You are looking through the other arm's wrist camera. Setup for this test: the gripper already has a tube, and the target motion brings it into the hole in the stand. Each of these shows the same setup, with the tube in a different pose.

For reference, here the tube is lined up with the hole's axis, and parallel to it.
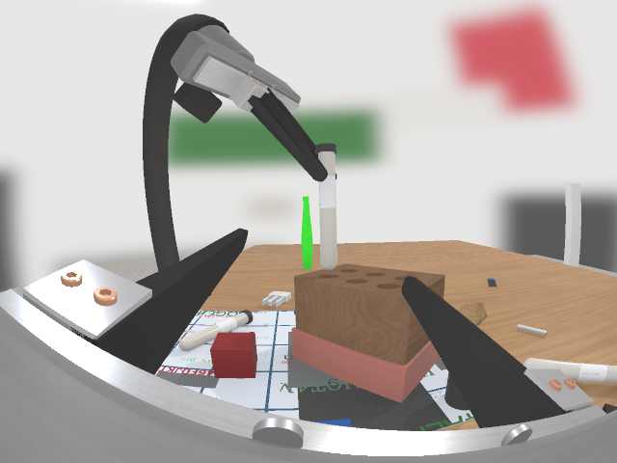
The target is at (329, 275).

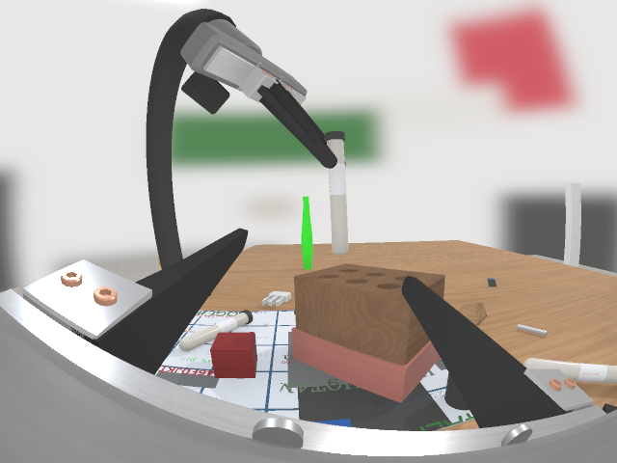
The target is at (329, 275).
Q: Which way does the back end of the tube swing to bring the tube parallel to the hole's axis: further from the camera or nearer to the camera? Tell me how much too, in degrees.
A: further, 3°

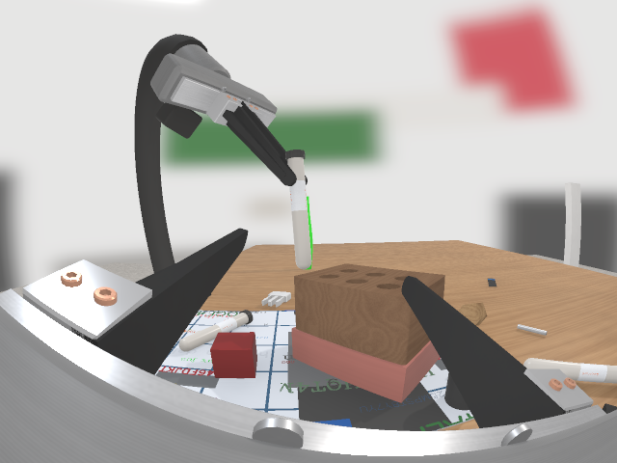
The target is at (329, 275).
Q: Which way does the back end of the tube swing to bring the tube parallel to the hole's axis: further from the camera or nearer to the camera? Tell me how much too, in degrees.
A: nearer, 2°
